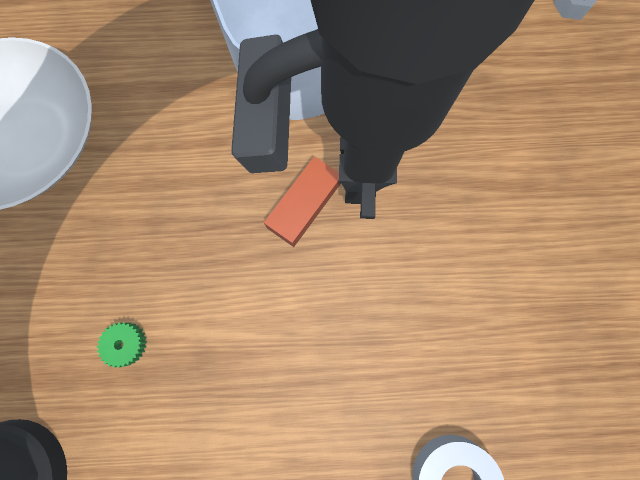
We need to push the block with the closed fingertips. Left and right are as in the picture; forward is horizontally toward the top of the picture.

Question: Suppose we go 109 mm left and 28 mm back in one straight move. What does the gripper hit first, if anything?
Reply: The block
